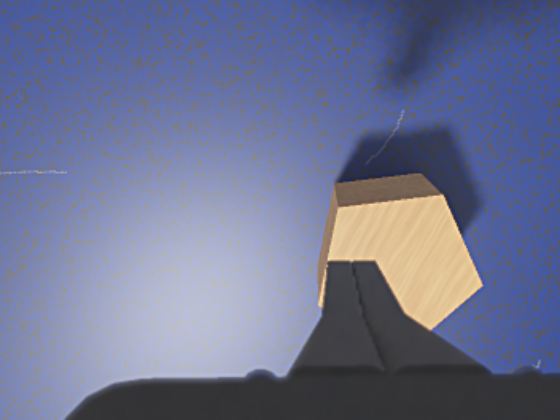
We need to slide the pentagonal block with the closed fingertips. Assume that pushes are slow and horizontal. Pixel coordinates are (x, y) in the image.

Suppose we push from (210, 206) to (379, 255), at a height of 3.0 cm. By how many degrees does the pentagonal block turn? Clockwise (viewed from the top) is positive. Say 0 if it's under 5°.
0
